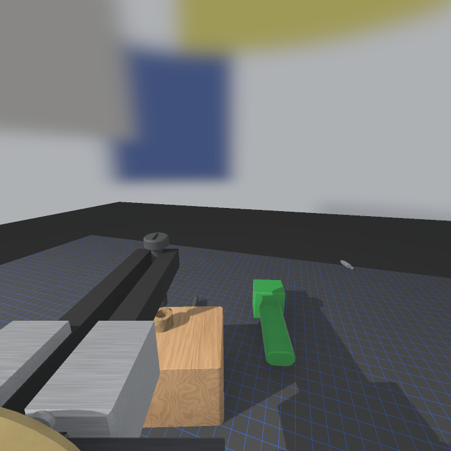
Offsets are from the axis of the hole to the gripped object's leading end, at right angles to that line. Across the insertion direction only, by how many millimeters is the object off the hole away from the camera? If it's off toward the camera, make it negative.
+3.0 mm

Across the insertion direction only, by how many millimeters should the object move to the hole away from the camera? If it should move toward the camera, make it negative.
-3.0 mm

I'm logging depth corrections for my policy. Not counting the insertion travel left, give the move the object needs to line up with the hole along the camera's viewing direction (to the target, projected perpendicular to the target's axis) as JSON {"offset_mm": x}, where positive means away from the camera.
{"offset_mm": -3.0}

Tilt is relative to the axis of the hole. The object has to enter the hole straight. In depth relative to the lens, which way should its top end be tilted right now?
Away from the lens

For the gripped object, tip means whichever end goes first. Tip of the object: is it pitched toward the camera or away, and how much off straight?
Away, 4°

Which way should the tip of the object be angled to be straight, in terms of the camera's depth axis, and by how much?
Toward the camera, 4°
